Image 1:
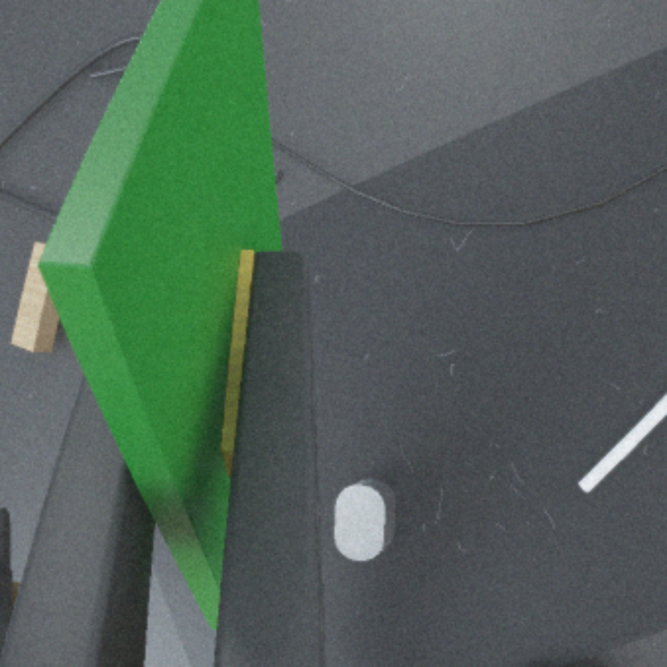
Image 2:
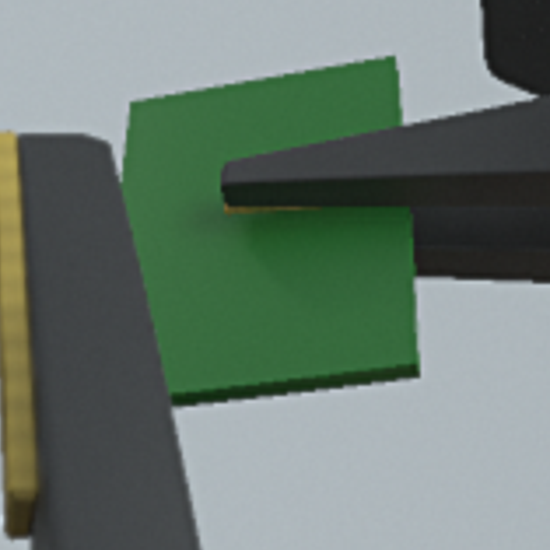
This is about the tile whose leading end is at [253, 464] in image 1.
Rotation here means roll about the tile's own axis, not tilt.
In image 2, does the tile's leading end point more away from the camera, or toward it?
Toward
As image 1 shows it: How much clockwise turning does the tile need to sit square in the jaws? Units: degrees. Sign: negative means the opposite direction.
-6
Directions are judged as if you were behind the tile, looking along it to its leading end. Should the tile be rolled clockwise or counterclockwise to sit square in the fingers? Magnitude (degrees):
Counterclockwise, 6 degrees
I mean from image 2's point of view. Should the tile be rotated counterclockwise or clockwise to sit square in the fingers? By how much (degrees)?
Clockwise, 6 degrees
